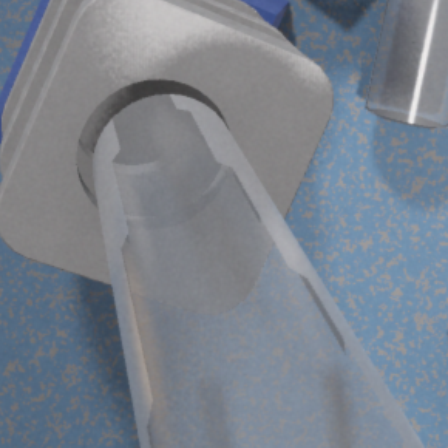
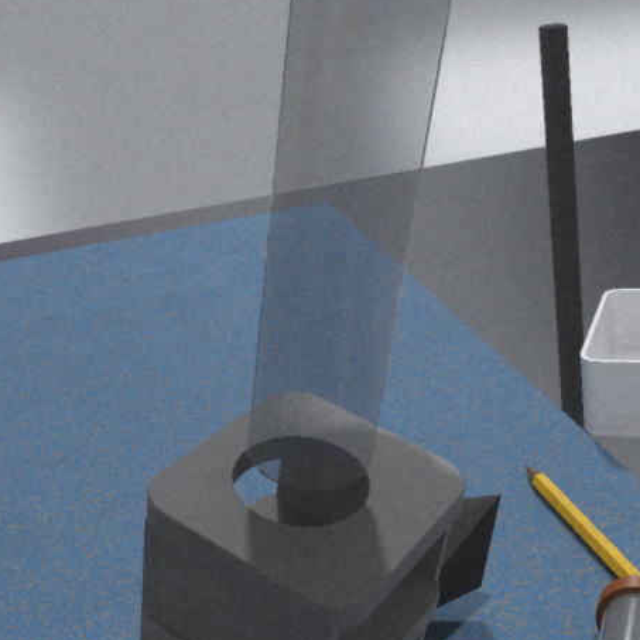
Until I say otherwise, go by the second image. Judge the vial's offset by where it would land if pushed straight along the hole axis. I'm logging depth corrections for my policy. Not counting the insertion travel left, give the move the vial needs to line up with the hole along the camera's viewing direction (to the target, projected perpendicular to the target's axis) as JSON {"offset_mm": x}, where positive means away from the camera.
{"offset_mm": -0.7}
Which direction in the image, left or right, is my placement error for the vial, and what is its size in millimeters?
Right, 1.0 mm
